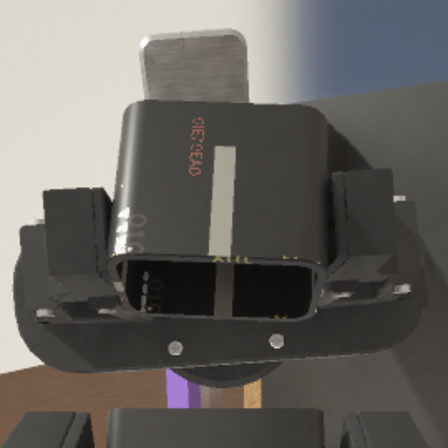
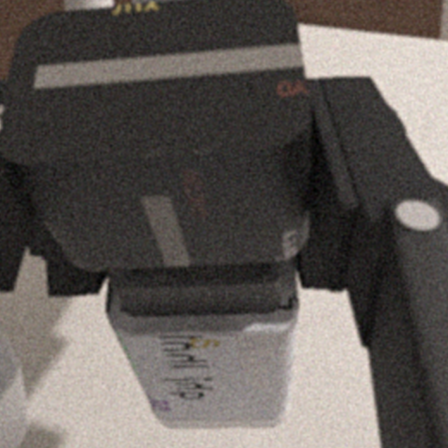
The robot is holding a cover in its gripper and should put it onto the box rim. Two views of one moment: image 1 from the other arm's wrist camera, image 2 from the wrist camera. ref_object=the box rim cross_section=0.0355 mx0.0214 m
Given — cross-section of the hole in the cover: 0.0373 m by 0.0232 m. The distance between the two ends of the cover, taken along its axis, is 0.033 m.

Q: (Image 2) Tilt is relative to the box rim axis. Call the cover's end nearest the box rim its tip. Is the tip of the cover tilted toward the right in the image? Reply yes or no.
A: yes
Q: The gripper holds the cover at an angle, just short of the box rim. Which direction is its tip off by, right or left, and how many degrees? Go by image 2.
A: Right, 3 degrees
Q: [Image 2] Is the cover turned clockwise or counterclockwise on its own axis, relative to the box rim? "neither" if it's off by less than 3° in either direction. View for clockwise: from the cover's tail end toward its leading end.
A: neither
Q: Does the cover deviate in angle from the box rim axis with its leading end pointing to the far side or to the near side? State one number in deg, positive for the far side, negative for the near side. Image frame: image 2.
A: 1
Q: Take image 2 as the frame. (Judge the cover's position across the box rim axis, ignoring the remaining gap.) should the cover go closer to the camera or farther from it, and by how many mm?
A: farther from the camera, 5.3 mm
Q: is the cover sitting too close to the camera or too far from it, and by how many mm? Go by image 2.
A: too close to the camera, 5.3 mm
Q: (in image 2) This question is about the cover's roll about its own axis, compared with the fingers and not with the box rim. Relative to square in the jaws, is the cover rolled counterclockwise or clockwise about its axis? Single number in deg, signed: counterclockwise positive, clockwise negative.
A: 0
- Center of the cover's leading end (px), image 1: (218, 291)
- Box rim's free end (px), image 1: (217, 423)
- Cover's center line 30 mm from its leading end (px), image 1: (225, 162)
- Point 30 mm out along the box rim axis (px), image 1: (218, 269)
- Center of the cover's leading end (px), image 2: (183, 191)
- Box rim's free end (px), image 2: (194, 236)
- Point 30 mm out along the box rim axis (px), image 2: (181, 158)
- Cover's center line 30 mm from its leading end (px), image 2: (154, 86)
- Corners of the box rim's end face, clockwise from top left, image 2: (116, 195), (274, 188), (284, 283), (107, 288)
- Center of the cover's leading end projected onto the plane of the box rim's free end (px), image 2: (196, 260)
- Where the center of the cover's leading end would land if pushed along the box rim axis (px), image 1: (216, 429)
